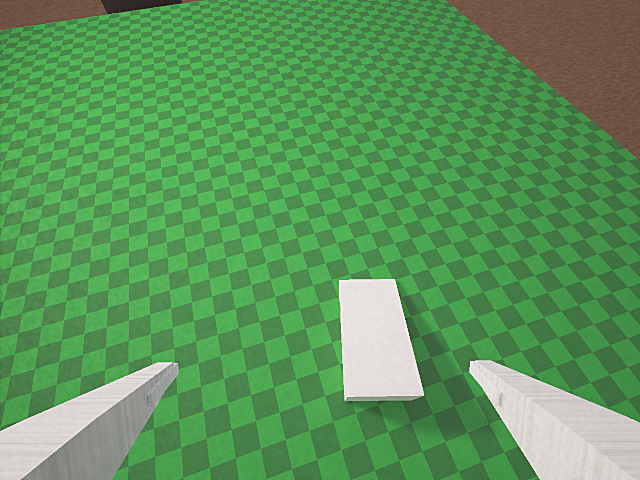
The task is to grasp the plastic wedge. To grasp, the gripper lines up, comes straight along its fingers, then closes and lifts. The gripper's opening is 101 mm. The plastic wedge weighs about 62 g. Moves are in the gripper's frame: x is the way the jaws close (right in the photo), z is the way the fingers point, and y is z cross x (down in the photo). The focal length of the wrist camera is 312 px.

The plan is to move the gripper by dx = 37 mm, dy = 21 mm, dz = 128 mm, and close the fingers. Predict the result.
It slips out as the fingers close.

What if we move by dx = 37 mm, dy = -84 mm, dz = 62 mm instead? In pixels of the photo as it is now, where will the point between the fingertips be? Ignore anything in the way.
(395, 144)

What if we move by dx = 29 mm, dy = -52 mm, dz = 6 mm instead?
(407, 216)

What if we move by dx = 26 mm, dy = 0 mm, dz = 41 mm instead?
(377, 319)

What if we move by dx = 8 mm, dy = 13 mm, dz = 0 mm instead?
(346, 402)
